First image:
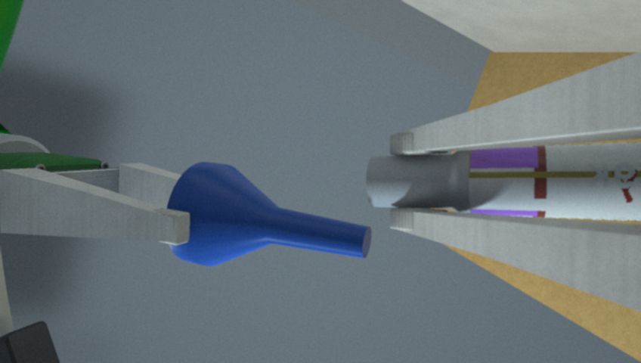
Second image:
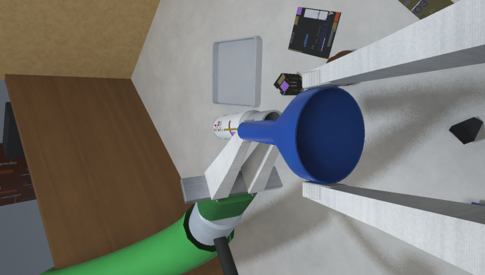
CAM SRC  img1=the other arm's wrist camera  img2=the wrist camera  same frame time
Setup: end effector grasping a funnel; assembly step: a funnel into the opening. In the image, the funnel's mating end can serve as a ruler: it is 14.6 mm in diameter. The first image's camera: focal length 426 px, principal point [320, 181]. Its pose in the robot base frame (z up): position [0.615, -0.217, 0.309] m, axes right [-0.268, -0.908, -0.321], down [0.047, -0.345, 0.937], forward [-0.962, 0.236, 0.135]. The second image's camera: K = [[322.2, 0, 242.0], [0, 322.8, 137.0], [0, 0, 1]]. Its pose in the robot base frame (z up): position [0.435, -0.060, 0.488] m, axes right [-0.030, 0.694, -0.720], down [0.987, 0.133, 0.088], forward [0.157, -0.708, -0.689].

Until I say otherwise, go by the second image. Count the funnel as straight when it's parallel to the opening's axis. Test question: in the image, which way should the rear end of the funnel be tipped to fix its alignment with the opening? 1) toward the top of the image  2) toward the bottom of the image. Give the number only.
1
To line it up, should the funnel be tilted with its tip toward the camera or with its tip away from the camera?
Tilt it 7.4° with its tip away from the camera.
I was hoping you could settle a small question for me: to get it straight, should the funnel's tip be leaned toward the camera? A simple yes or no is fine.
No
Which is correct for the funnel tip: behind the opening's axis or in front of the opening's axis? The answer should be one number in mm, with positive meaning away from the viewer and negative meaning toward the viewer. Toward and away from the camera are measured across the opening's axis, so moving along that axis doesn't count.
-22.1
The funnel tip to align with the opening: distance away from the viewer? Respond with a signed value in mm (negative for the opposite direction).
22.1
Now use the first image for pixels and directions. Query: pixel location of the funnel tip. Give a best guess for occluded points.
[367, 242]
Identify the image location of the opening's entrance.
[374, 181]
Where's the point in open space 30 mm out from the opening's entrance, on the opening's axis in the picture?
[301, 181]
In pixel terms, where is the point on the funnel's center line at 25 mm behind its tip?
[304, 230]
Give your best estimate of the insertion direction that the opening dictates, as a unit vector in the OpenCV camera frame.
[0.91, 0.00, -0.41]
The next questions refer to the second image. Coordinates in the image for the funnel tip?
[245, 130]
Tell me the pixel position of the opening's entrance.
[274, 123]
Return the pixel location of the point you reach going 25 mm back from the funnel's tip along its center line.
[268, 131]
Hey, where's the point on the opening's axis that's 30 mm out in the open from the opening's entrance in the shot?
[299, 122]
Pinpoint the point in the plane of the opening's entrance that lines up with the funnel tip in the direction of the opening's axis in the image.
[244, 130]
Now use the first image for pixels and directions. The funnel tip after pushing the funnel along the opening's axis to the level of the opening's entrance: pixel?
[371, 242]
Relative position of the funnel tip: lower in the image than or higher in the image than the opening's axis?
lower
